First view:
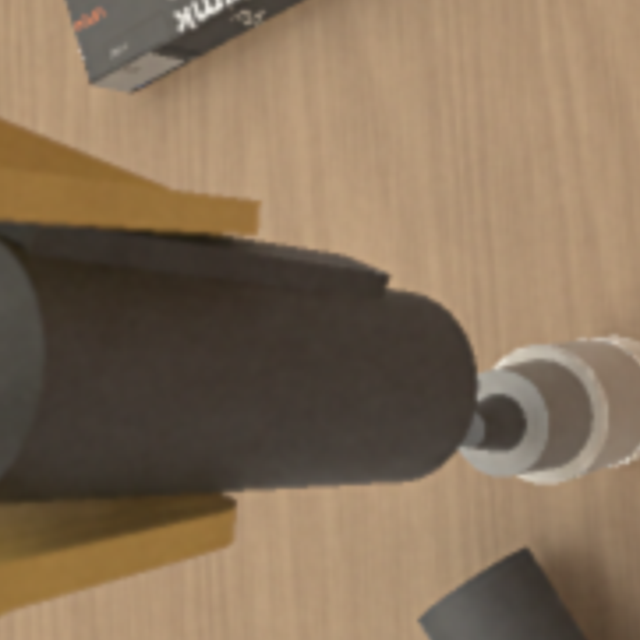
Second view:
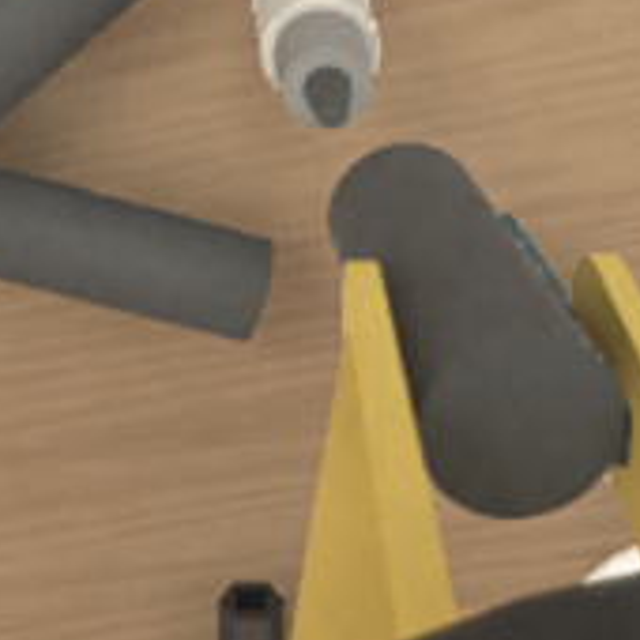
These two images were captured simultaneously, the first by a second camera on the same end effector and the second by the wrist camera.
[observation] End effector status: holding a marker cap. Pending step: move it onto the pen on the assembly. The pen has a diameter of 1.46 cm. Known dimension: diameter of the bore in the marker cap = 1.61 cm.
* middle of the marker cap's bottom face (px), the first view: (398, 385)
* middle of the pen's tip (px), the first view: (468, 429)
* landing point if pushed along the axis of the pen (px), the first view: (495, 373)

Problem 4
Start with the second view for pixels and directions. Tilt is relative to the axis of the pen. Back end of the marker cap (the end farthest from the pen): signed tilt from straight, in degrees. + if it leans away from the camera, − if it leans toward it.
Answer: -6°

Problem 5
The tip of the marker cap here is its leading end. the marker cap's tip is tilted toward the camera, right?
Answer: no

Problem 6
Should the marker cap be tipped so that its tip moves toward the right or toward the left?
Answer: Its tip should move toward the right.
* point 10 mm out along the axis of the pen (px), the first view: (430, 437)
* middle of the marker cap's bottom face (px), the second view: (403, 214)

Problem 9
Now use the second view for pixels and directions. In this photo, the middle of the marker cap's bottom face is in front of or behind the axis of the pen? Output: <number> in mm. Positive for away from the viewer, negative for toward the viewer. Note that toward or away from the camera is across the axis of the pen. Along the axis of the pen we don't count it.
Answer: 4.4

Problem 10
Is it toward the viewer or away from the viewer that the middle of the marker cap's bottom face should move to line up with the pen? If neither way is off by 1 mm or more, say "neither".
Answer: toward
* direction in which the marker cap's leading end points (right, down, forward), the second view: [-0.04, -0.33, 0.94]
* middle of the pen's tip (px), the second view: (332, 115)
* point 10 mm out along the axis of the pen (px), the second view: (338, 145)
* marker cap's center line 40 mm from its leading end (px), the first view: (116, 373)
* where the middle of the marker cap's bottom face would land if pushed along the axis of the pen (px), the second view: (382, 132)
